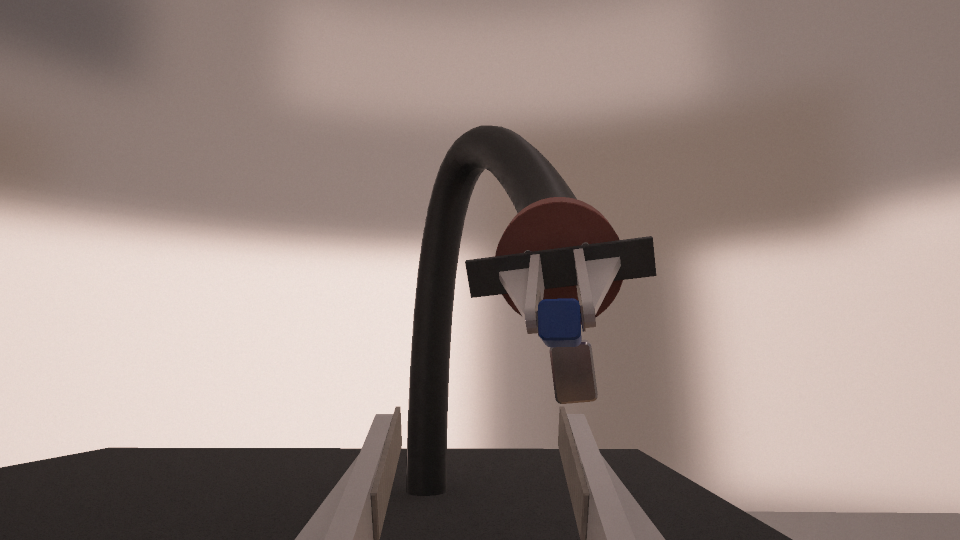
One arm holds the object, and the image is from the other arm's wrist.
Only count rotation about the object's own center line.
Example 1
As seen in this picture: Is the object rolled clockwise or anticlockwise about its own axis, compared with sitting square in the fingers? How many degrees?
clockwise, 5°
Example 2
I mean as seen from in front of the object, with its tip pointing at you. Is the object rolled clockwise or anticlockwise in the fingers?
clockwise
